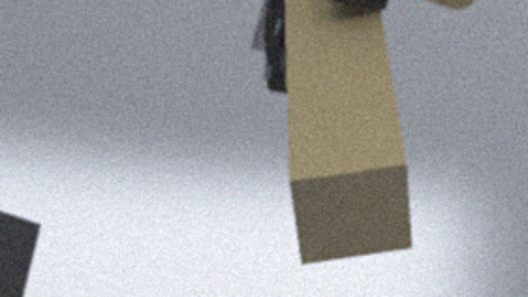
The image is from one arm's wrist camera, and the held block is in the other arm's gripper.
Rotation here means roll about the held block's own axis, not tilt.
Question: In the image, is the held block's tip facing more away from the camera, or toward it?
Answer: Toward
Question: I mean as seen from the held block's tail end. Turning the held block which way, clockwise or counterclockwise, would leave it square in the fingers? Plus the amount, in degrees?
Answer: 20° counterclockwise
